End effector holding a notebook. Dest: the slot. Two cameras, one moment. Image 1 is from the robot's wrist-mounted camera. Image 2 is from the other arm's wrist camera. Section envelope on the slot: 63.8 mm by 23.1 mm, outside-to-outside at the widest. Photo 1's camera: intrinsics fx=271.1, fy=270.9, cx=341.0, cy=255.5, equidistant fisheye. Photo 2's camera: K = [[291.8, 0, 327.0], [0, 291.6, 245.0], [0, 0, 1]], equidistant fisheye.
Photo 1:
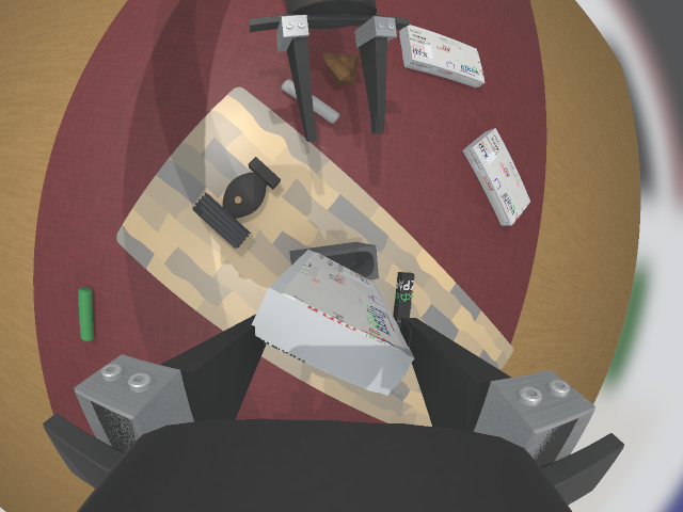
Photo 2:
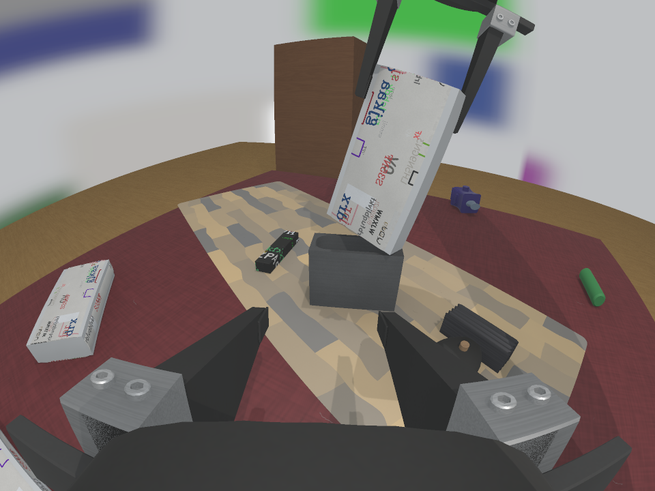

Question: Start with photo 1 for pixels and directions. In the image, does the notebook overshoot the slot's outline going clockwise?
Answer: Yes.
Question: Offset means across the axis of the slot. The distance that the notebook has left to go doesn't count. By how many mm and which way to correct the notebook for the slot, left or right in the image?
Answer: 3.5 mm right
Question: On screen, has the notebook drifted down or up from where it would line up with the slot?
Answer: Down
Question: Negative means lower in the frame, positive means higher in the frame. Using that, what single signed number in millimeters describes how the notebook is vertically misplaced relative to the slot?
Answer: -7.0 mm
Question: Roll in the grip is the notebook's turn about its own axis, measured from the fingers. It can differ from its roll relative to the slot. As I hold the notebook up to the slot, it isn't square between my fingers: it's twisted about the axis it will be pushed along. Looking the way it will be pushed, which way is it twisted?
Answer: Clockwise
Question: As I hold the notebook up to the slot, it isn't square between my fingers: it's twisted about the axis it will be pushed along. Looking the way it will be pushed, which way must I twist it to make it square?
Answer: Counterclockwise
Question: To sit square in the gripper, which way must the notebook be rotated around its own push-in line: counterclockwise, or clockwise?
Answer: It must be rotated counterclockwise, by 26 degrees.
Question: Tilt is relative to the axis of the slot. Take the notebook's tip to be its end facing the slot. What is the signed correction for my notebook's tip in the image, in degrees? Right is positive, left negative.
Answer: -16°
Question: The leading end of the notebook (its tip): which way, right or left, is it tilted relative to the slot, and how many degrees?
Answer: Right, 16°
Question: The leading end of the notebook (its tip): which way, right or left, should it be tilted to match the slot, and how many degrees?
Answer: Left, 16°
